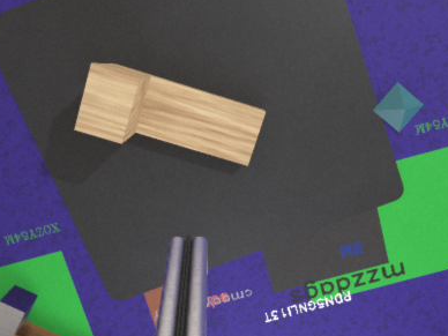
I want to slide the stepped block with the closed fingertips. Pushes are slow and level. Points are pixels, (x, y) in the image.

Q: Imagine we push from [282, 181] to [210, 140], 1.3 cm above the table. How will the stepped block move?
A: It slides along with almost no turn.
